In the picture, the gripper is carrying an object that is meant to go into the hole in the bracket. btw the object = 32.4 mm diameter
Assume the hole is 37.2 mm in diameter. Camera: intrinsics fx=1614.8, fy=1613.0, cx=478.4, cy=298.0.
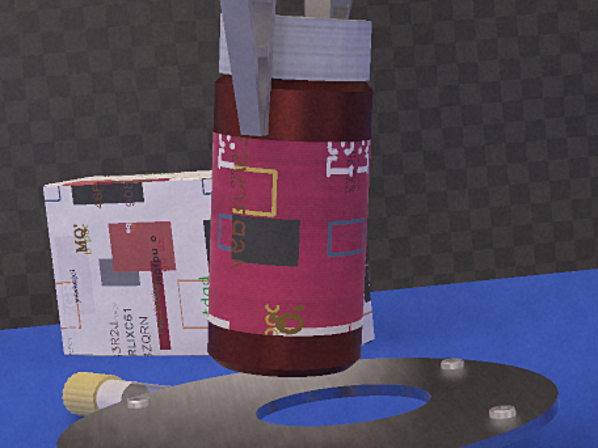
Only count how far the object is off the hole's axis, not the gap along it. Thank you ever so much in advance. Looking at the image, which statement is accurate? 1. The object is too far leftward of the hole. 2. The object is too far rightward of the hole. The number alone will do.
1

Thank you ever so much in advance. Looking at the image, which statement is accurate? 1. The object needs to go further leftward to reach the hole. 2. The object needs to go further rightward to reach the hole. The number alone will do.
2

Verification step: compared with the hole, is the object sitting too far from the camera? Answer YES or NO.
YES

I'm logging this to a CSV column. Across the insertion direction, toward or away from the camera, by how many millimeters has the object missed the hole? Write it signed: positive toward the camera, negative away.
-4.8

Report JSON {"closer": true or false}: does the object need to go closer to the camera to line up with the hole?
{"closer": true}

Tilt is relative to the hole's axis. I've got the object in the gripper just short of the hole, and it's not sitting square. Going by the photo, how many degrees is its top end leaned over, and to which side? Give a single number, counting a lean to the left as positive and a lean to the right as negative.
-8°

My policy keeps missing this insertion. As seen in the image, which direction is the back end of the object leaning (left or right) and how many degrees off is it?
Right, 8 degrees

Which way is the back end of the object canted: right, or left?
It's canted right.

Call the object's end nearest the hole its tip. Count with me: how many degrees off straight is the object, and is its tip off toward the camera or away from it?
2 degrees, away from the camera.
